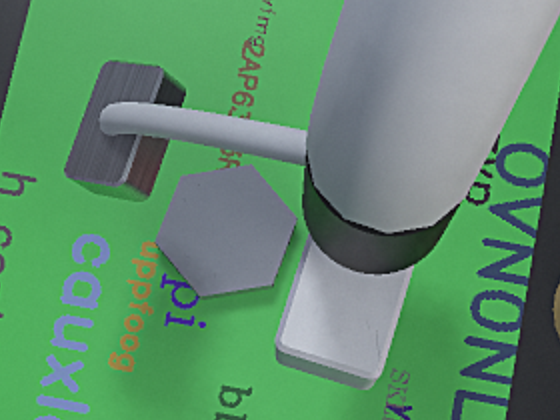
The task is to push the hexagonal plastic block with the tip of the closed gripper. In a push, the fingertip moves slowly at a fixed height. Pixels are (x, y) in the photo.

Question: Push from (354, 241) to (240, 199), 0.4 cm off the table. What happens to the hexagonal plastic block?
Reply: It slides, and turns counterclockwise by about 25° (seen from above).
